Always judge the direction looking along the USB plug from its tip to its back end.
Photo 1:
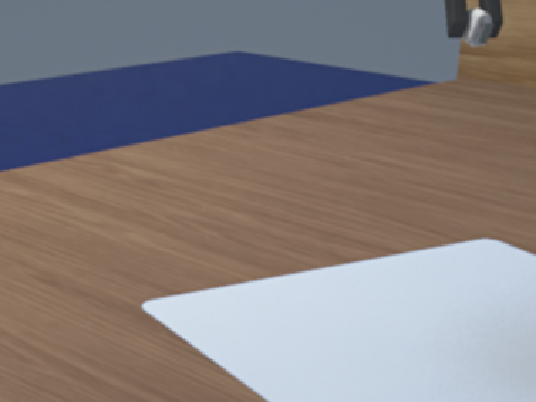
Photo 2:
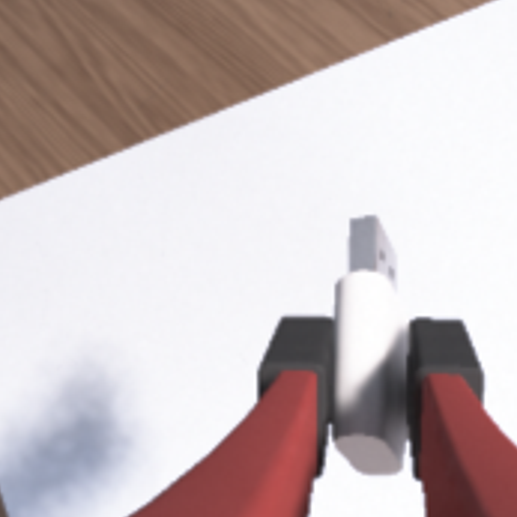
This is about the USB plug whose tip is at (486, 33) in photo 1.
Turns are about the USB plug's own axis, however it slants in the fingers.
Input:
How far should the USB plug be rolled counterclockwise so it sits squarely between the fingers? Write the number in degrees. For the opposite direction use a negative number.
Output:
18

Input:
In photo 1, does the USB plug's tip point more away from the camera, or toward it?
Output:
Toward
